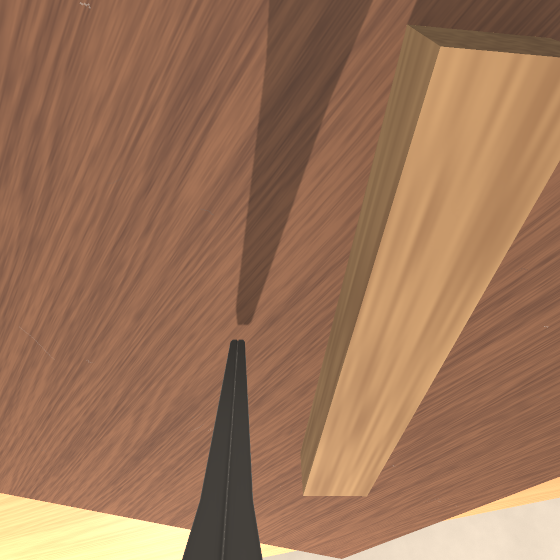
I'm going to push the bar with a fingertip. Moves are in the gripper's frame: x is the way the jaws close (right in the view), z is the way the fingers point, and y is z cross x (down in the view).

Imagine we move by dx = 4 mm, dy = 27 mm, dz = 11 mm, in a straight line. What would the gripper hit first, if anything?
The table
